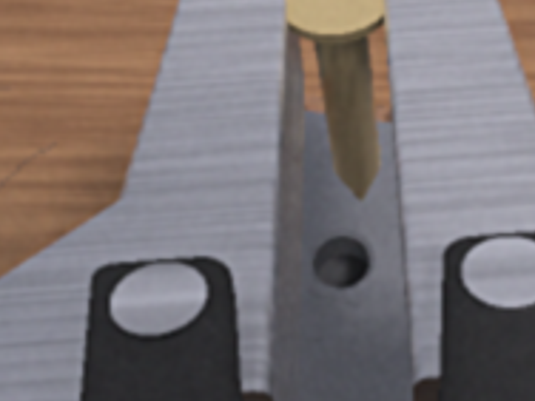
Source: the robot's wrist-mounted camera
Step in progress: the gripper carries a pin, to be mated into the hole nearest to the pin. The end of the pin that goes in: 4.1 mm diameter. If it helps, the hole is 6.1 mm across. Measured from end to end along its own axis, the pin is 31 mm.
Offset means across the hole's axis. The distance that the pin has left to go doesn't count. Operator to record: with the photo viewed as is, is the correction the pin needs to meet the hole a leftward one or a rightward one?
Leftward
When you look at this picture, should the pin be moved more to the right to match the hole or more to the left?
left
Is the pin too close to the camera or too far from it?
Too close
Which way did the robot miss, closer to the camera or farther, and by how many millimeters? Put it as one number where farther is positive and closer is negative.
-4.6 mm
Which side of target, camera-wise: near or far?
Near.
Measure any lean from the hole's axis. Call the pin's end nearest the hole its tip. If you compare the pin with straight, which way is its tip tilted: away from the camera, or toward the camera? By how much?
Toward the camera, 2 degrees
